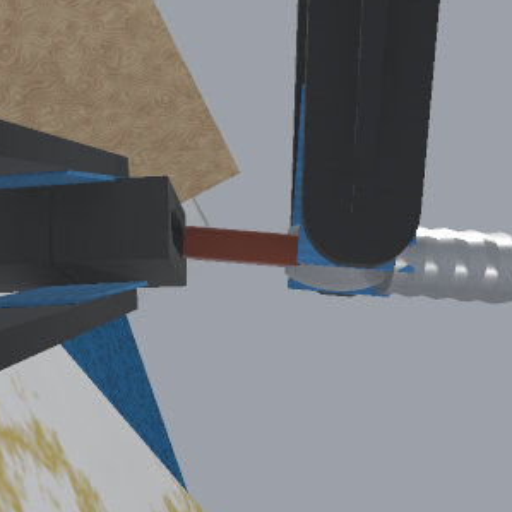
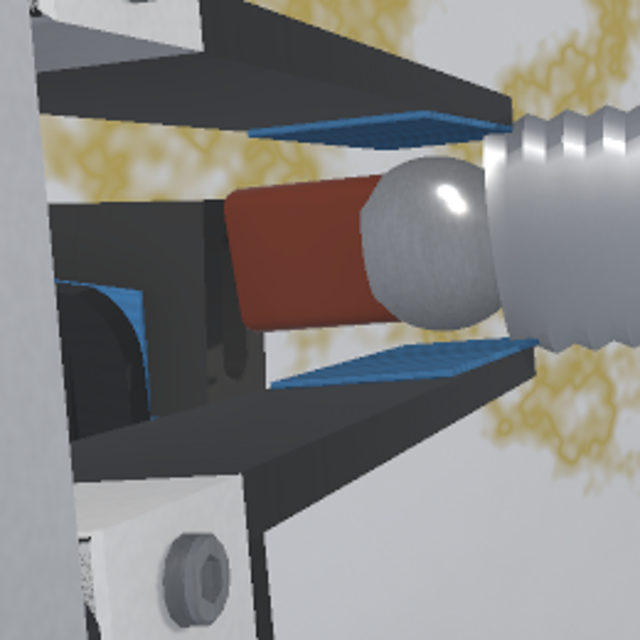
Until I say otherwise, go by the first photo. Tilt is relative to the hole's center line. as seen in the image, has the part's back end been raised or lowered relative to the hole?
it's been lowered.
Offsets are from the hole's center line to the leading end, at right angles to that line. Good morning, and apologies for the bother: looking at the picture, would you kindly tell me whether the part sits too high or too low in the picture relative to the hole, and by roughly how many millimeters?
Too low, by 1.5 mm
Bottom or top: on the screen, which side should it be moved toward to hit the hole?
top
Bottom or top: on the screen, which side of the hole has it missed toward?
bottom
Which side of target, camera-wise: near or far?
Far.
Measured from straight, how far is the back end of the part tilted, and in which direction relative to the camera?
2.6°, away from the camera
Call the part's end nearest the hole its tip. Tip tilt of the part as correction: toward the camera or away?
As correction, the tip should be tilted 2.6° away from the camera.
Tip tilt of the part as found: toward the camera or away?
As found, the tip is tilted 2.6° toward the camera.
